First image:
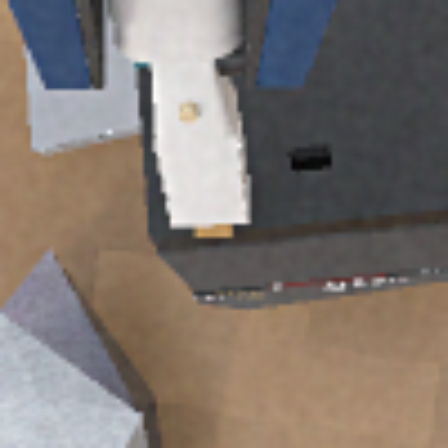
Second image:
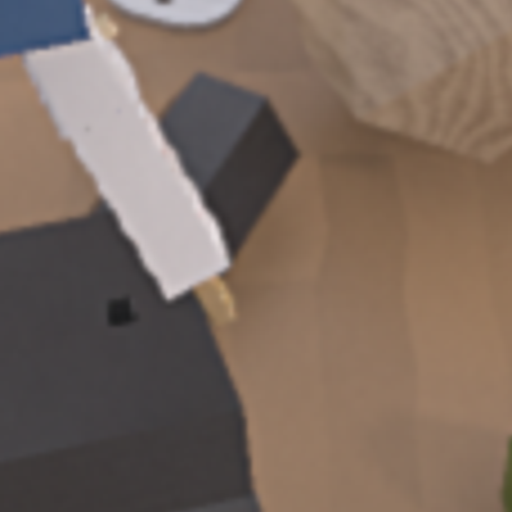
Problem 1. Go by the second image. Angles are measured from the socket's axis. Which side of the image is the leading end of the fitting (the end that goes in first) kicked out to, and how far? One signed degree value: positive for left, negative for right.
-21°
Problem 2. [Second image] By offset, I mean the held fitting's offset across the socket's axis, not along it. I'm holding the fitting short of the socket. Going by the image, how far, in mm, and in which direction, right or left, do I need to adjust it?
11.6 mm, left
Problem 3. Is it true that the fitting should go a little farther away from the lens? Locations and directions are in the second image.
Yes
